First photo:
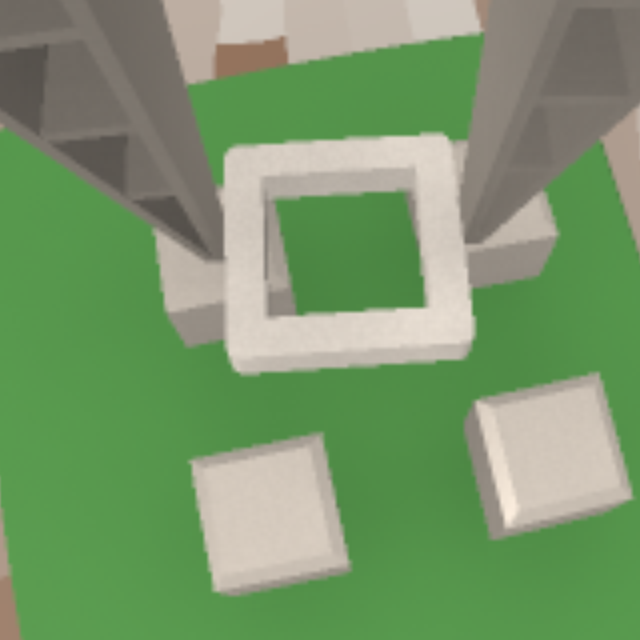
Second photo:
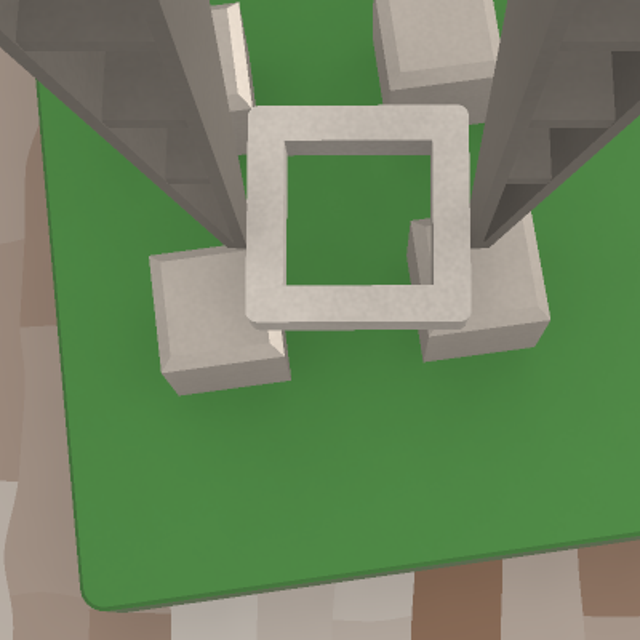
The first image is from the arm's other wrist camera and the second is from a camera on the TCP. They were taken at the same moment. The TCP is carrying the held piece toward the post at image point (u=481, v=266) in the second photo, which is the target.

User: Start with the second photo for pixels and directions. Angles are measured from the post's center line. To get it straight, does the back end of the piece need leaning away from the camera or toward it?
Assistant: Away from the camera
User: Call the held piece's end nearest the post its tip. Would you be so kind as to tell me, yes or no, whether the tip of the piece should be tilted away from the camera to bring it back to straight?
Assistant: No
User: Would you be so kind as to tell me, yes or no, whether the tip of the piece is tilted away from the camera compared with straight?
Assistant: Yes
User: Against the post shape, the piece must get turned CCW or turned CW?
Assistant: CCW
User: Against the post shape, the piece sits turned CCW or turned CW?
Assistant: CW
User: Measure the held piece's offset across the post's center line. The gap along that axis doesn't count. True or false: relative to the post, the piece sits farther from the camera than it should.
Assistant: True
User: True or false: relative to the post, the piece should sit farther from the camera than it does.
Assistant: False
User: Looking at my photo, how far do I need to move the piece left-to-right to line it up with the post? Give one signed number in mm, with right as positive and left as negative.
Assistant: +18.0 mm
